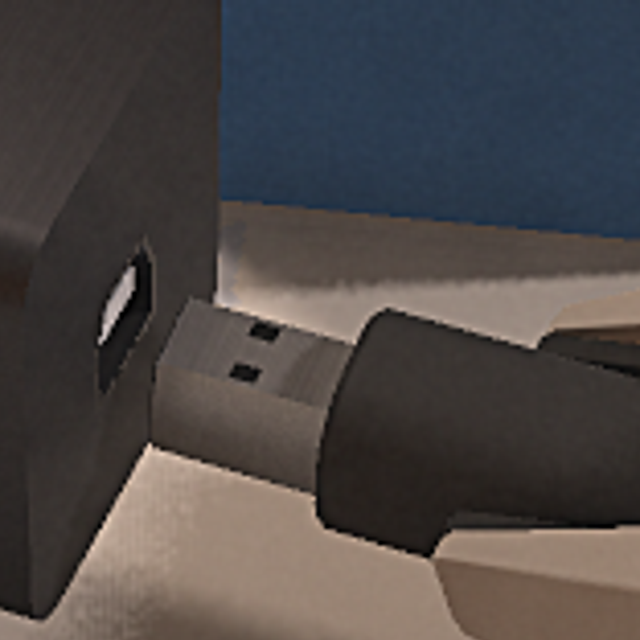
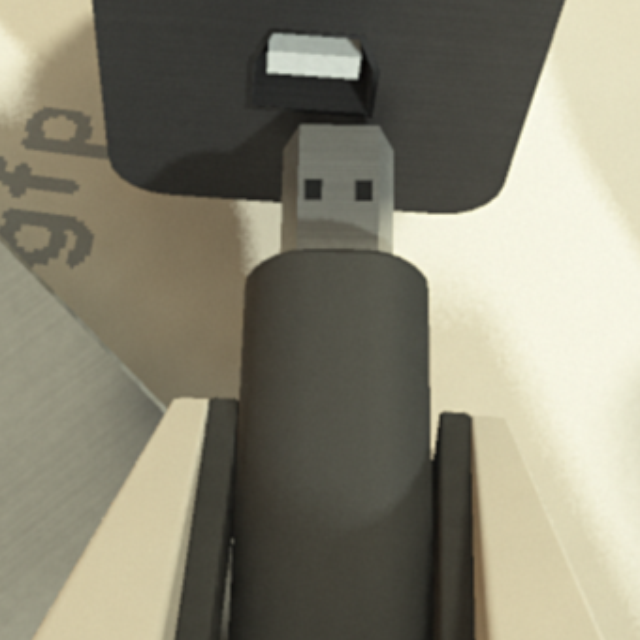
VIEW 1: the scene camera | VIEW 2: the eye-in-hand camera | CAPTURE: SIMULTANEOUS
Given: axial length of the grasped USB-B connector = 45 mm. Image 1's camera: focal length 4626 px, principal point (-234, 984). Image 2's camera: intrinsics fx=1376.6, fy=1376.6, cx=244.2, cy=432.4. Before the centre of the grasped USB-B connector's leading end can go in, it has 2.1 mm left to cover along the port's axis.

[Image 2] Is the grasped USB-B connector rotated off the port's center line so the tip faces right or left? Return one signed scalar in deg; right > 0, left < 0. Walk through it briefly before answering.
Tip at (338, 153)
30 mm back along its center line: (331, 537)
If it were straight, that would be at (319, 533)
The difference has a component of 12.8 px right
At about 15.56 px/mm, that's 12.8 / 15.56 = 0.8 mm
Its back end leans asin(0.8 / 30) = 2° that way, so its tip points left
Answer: -2
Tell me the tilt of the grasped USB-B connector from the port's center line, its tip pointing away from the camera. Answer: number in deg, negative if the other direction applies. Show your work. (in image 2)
If it were straight, the grasped USB-B connector would be seen about 53° from end-on
It's seen about 54° from end-on
Its back end leans 54 - 53 = 1° farther from the camera, so its tip points closer to the camera
Answer: -1
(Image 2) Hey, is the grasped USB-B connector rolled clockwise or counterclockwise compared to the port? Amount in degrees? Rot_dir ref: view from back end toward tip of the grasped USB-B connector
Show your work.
Across its tip, its midline runs from (283, 152) to (392, 154)
Matched to the port, that would run from (283, 150) to (392, 156)
So it's rolled about 3° counterclockwise
Answer: counterclockwise, 3°
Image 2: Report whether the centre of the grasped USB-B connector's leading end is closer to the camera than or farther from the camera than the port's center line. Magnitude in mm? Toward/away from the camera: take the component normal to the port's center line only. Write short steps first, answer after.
Image 2: tip at (338, 153), port at (312, 73)
Image 1: tip at (170, 365), port at (124, 316)
Let g be the gap along the axis, d the offset away from image 2's camera, and s the offset to the right in image 2
s ≈ 2.1 mm
In image 2 it looks 5.6 mm out along the axis: 0.76 g + 0.65 d - 0.01 s = 5.6
In image 1 it looks 2.1 mm across the axis (down is positive): 0.62 d - 0.78 s = 2.1
Solving: g = 2.2 mm, d = 6.0 mm
Answer: farther, 6.0 mm
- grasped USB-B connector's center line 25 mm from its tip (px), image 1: (543, 473)
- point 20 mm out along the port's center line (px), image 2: (297, 319)
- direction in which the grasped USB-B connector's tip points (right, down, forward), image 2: [0.04, -0.91, 0.41]
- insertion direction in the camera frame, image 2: [0.07, -0.90, 0.43]
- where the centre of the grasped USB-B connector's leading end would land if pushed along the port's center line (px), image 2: (339, 130)
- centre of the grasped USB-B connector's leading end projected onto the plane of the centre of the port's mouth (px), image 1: (139, 356)
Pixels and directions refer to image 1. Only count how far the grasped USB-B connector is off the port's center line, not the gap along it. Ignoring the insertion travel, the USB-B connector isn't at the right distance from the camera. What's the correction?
Bring it closer to the camera.
